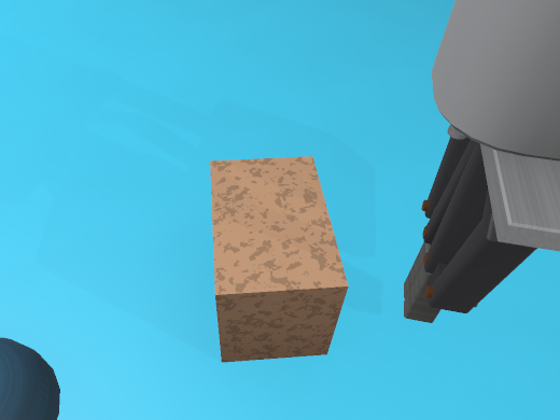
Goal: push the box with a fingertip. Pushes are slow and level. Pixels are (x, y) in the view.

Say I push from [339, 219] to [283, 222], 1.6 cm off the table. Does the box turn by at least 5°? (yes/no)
yes
